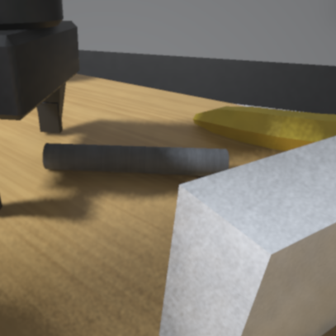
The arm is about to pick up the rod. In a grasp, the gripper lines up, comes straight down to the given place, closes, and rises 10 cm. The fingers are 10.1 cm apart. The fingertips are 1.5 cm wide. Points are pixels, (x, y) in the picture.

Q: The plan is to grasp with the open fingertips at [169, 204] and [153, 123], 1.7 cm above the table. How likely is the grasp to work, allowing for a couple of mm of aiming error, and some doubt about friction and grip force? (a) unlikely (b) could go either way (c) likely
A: a
